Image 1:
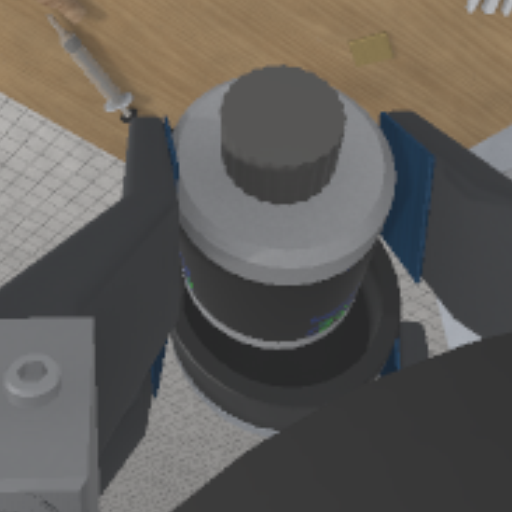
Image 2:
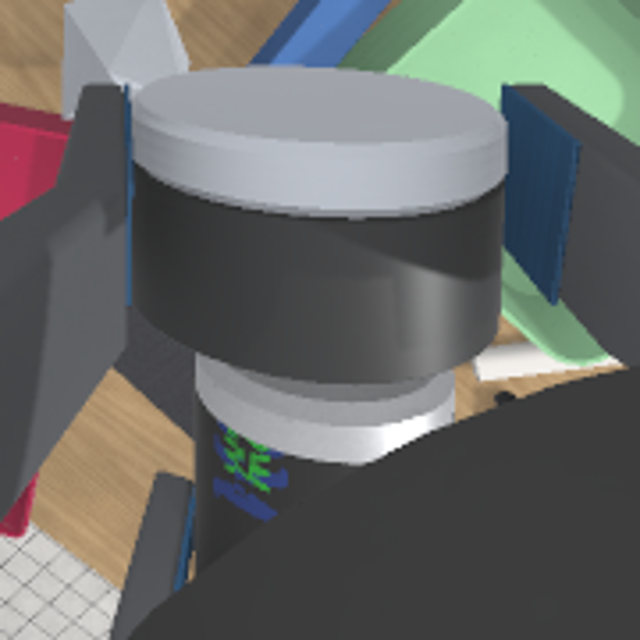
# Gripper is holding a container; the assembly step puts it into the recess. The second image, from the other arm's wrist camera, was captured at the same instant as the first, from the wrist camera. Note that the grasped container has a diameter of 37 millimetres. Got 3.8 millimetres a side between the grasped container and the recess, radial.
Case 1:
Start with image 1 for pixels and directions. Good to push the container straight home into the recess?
Yes. It's lined up and straight, so guide it straight in.
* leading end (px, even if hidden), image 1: [267, 261]
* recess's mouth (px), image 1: [277, 279]
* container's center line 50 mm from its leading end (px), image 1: [279, 136]
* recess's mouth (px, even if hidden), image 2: [304, 286]
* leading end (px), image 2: [320, 340]
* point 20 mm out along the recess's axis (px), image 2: [302, 416]
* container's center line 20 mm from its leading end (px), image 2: [318, 472]
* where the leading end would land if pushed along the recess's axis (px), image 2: [321, 285]
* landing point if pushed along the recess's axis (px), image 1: [265, 277]
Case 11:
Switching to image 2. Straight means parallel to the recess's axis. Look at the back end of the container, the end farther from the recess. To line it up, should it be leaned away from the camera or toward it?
Away
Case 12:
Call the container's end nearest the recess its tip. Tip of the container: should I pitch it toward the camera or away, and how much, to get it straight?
Toward, 1.8°
